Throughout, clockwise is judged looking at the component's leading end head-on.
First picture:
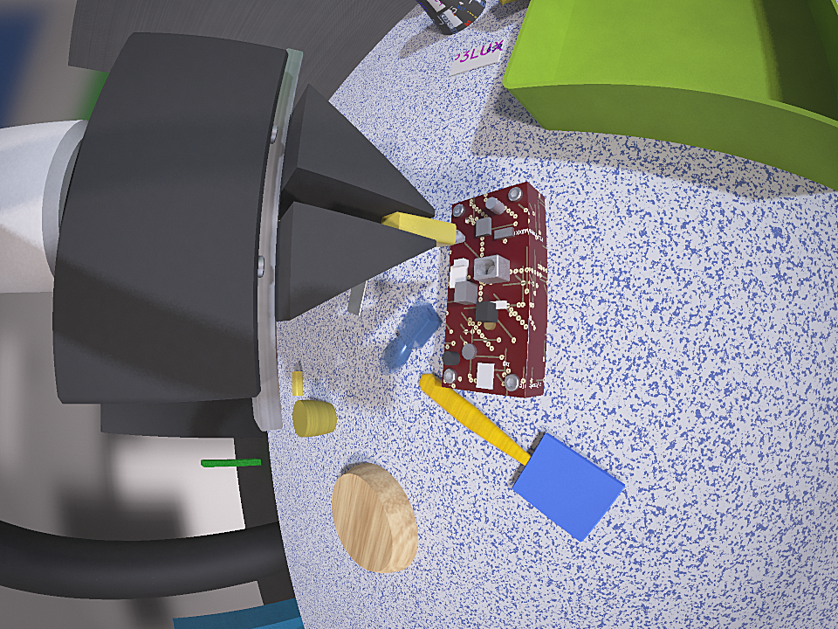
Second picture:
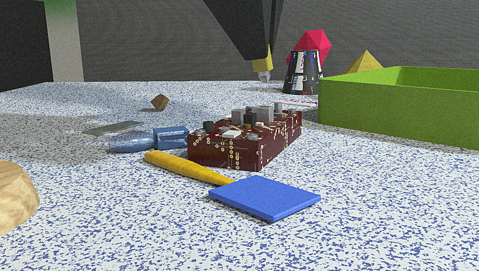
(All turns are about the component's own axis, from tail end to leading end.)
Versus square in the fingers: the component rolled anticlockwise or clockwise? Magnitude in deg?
Anticlockwise, 6°
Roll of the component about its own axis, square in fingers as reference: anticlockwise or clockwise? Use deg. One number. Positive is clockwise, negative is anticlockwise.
-6
